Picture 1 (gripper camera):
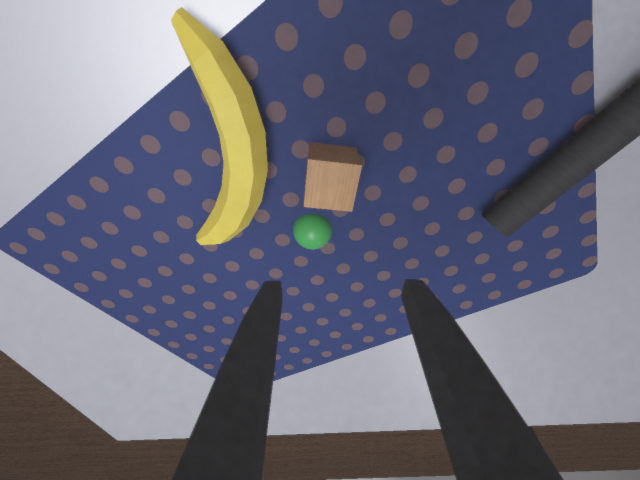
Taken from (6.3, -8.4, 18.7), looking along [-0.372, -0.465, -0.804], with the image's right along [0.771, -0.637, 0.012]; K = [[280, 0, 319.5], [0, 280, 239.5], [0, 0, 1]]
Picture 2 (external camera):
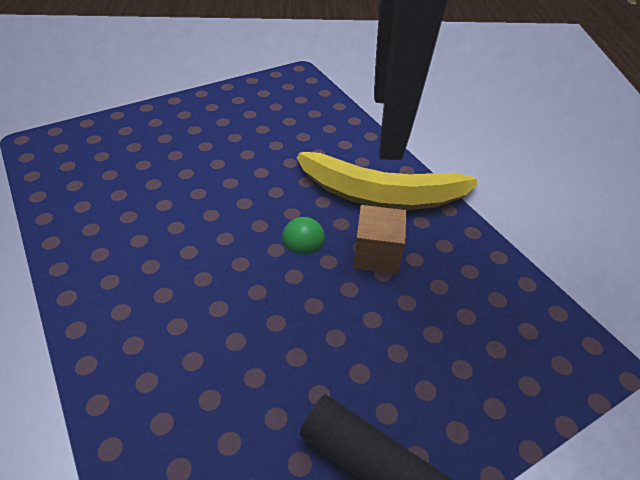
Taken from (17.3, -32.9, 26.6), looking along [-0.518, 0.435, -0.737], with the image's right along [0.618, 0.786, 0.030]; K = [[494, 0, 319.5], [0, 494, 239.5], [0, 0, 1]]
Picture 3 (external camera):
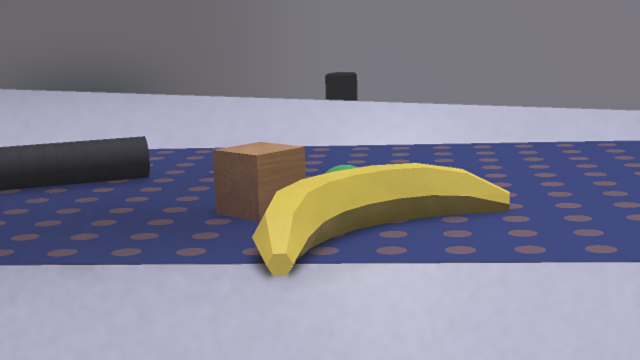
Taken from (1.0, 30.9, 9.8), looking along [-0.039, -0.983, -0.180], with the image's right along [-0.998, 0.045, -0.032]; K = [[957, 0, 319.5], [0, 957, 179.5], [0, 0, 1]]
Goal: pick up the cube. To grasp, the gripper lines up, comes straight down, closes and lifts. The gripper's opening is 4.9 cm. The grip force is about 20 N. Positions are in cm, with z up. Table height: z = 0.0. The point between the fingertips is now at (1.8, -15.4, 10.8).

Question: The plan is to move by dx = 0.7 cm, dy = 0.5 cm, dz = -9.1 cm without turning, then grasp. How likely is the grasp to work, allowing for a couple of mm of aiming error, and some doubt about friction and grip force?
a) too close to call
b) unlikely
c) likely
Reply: c

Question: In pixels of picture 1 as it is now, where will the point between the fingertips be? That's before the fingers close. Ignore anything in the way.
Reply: (335, 175)

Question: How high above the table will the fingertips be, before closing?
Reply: 1.6 cm
